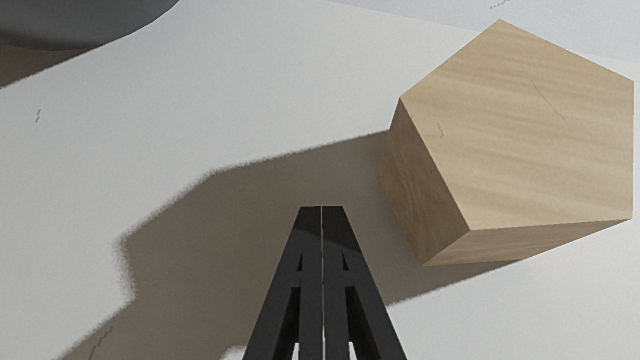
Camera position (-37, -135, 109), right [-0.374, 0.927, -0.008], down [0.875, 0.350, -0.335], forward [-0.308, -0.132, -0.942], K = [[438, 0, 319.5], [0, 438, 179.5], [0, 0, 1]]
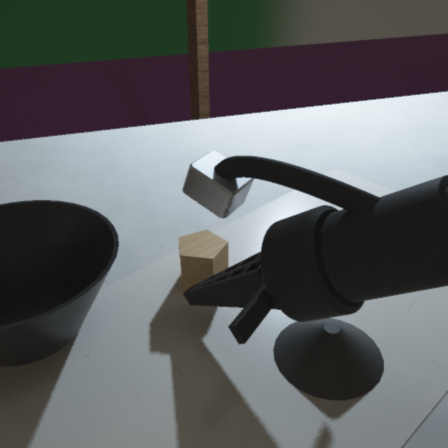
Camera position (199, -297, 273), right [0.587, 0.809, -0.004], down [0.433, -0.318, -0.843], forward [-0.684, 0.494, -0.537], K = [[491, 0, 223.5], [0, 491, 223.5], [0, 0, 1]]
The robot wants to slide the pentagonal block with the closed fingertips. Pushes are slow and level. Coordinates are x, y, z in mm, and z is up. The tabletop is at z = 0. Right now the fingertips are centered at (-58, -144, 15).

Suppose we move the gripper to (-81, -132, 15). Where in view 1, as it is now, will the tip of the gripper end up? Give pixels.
(407, 157)

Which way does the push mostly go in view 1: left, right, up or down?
right

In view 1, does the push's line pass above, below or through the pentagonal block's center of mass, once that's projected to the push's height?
Above it

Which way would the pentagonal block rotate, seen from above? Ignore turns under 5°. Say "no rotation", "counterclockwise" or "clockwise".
clockwise

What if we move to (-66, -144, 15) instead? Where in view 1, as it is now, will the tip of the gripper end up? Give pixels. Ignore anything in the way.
(334, 194)

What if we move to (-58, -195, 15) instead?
(120, 146)
